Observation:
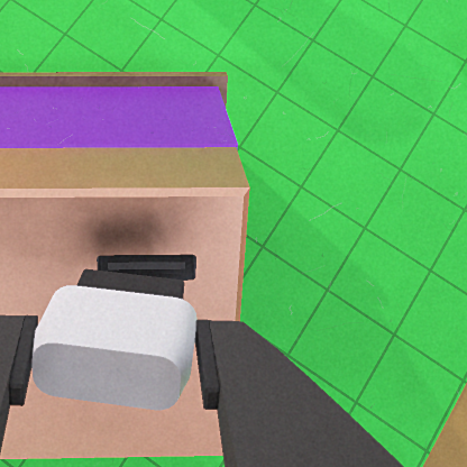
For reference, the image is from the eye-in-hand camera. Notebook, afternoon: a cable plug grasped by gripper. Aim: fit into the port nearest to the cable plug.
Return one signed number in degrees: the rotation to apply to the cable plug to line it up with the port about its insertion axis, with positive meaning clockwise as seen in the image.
-2.5
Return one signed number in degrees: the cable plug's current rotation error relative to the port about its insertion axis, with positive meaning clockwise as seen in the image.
2.5
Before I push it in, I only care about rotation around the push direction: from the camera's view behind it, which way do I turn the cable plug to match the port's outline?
Counterclockwise
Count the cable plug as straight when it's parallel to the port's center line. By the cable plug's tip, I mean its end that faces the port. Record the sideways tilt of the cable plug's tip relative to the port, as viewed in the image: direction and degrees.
Right, 9.0°
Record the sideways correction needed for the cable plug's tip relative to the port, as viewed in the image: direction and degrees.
Left, 9.0°
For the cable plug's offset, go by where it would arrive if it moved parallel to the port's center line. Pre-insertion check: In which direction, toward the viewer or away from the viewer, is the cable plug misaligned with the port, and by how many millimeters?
Toward the viewer, 1 mm
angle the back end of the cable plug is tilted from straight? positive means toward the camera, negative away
+4.3°
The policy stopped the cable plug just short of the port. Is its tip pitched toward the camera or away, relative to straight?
Its tip is pitched away from the camera.
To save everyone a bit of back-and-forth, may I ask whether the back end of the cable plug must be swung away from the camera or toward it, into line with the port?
Away
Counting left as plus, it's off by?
3 mm
